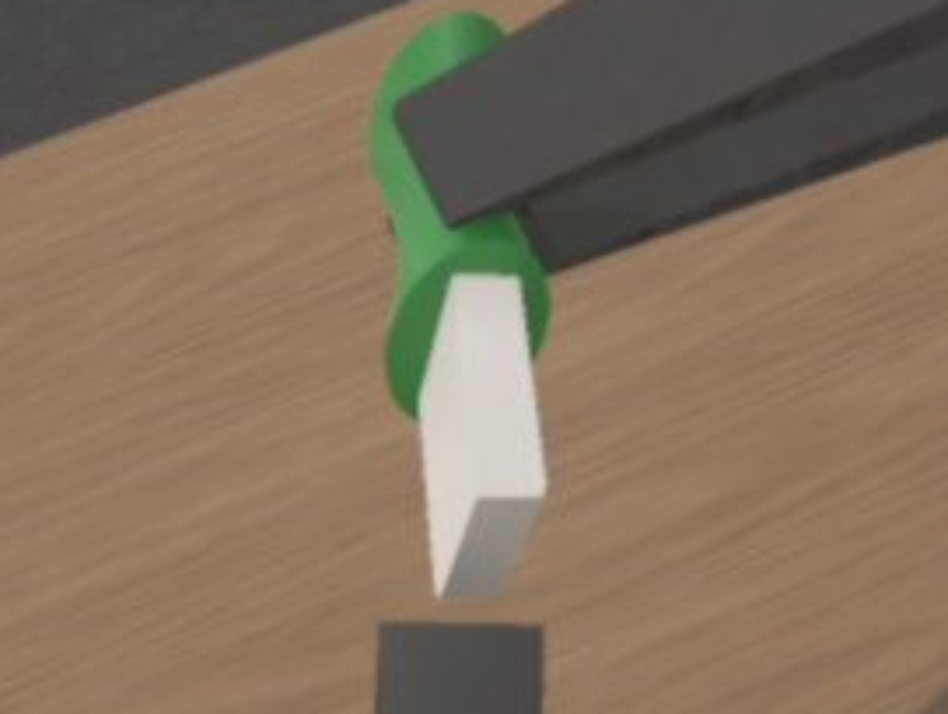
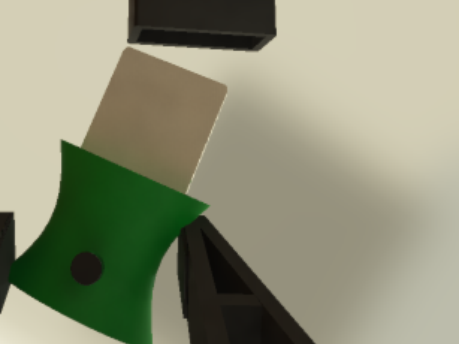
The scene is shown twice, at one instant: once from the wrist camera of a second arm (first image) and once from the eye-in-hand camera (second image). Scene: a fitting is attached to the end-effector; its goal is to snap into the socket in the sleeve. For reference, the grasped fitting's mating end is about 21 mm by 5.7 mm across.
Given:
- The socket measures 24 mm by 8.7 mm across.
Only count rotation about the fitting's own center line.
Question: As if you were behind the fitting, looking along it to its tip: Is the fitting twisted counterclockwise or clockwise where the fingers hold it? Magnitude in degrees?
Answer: 7.7 deg counterclockwise
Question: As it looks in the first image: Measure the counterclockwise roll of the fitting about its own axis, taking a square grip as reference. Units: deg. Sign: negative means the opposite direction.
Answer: -7.7
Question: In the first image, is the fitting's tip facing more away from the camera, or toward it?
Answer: toward
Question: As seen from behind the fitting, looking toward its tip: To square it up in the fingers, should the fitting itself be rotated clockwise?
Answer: yes
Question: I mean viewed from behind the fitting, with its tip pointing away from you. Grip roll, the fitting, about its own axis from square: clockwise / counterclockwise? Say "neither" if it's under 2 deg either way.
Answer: counterclockwise
